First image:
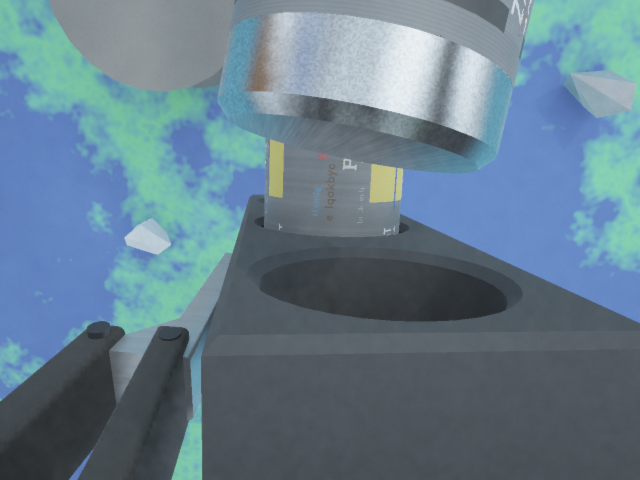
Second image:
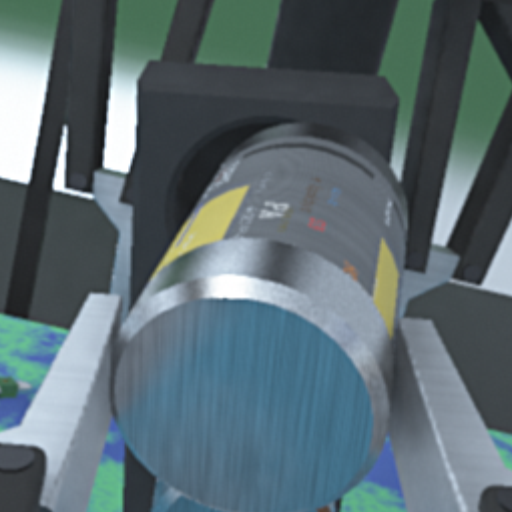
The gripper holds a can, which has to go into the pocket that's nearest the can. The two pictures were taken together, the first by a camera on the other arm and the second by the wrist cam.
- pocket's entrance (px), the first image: (379, 273)
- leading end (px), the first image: (351, 147)
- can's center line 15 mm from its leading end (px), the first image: (372, 46)
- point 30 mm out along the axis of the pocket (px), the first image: (391, 99)
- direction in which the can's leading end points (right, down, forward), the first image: [-0.20, 0.98, 0.08]
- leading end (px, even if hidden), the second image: (307, 214)
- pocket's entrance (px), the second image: (264, 214)
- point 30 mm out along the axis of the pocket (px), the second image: (266, 264)
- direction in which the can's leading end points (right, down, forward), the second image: [0.24, -0.43, 0.87]
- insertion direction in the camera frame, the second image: [0.07, -0.38, 0.92]
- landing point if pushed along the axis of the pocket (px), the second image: (302, 182)
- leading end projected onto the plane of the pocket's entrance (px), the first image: (344, 287)
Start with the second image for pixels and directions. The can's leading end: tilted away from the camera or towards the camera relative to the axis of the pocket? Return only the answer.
towards
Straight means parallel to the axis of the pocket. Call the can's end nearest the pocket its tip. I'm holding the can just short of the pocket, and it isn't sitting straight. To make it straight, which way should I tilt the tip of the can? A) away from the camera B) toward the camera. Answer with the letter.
A
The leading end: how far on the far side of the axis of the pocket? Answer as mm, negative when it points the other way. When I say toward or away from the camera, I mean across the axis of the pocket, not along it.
-7.0
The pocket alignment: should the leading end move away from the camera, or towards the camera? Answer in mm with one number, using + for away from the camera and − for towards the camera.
7.0
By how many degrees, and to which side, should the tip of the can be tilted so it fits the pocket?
11° to the left
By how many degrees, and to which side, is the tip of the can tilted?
11° to the right
